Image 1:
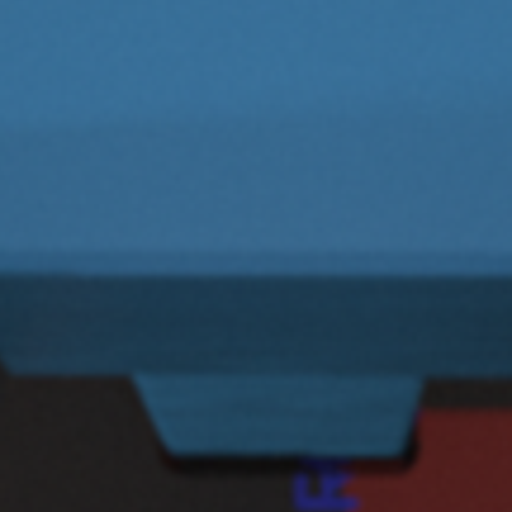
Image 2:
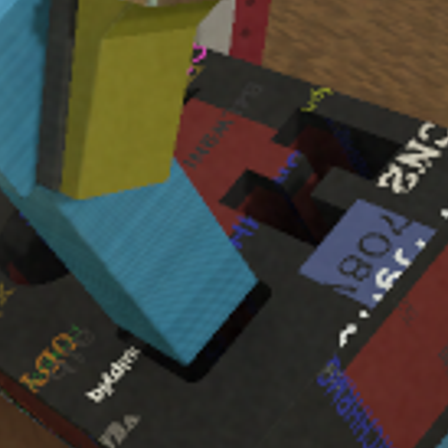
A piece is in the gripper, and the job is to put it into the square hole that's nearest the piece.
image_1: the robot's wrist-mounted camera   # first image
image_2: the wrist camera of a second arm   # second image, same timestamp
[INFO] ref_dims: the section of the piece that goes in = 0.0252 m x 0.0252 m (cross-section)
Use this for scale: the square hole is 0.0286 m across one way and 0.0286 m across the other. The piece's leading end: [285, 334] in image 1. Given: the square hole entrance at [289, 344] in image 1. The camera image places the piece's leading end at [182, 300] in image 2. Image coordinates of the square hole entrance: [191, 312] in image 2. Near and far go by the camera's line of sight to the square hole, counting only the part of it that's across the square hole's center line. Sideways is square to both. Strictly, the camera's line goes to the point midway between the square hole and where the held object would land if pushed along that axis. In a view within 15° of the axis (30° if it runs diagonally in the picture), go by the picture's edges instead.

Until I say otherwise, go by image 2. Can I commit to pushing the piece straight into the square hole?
Yes. It's lined up and straight, so push it straight in.

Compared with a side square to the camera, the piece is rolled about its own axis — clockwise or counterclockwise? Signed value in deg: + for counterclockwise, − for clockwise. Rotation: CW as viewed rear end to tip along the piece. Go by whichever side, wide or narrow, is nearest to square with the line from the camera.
18
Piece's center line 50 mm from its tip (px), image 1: [276, 211]
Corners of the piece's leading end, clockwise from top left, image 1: [171, 220], [400, 220], [405, 454], [165, 452]
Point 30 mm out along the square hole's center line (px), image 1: [284, 281]
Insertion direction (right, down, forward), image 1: [0.03, 0.38, 0.93]
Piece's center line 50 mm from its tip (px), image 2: [82, 169]
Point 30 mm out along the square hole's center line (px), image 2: [135, 240]
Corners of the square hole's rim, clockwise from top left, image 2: [187, 243], [277, 289], [195, 387], [111, 334]
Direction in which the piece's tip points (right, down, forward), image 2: [0.54, 0.53, 0.66]
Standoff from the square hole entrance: 6 mm
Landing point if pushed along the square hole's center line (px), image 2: [192, 313]
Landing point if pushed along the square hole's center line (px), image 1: [286, 344]
